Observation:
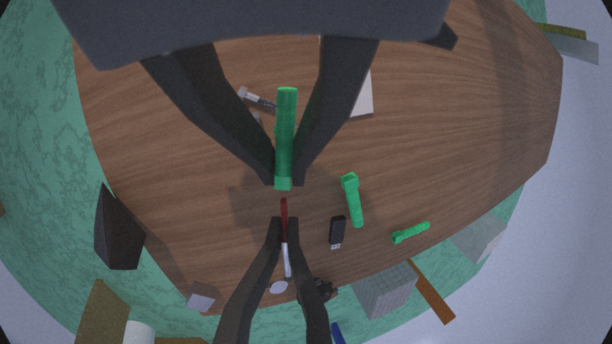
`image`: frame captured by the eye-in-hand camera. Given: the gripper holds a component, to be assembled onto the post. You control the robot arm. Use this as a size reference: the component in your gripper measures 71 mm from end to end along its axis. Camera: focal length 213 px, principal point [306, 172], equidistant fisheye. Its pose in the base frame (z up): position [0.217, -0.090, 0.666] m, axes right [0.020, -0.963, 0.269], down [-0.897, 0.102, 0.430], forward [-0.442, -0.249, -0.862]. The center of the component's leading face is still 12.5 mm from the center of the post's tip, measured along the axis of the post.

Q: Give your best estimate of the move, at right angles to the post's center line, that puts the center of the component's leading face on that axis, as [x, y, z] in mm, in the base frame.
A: [0.1, 1.0, 4.2]

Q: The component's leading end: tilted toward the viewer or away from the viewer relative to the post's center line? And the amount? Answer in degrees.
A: Away, 11 degrees

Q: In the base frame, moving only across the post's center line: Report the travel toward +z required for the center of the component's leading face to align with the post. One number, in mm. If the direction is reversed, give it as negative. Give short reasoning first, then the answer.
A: Move to the right ≈ -0.3 mm, along [0.00, -0.99, 0.16]
Move away from the viewer ≈ -4.3 mm, along [-0.03, -0.16, -0.99]
z: -0.3 × 0.16 + -4.3 × -0.99 = 4.2 mm
So: 4.2

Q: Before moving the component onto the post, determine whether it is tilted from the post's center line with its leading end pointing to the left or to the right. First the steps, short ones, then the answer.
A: Leading end at [283, 183]
50 mm back along its center line: [285, 121]
If it were straight, that would be at [281, 117]
The difference has a component of 4.1 px to the right
At about 1.53 px/mm, that's 4.1 / 1.53 = 2.7 mm
Its back end leans asin(2.7 / 50) = 3° that way, so its leading end points to the left
So: Left

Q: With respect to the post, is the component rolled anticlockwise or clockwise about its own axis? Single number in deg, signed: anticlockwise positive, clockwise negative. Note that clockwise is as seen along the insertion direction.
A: -2

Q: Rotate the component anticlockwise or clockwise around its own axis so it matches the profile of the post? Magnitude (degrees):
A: Anticlockwise, 2 degrees

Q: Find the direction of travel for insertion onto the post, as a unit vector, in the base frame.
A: [-1.00, 0.00, 0.03]

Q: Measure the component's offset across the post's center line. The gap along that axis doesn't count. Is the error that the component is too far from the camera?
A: Yes

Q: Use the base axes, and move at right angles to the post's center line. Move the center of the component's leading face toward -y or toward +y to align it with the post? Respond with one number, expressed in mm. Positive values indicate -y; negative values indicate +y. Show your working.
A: Move to the right ≈ -0.3 mm, along [0.00, -0.99, 0.16]
Move away from the viewer ≈ -4.3 mm, along [-0.03, -0.16, -0.99]
y: -0.3 × -0.99 + -4.3 × -0.16 = 1.0 mm
So: -1.0
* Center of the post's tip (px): [283, 200]
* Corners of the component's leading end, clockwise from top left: [277, 176], [292, 178], [290, 190], [273, 189]
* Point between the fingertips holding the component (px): [285, 171]
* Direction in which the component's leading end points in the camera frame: [-0.09, 0.81, 0.57]
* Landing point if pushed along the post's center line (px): [283, 197]
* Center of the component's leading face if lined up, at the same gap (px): [282, 186]
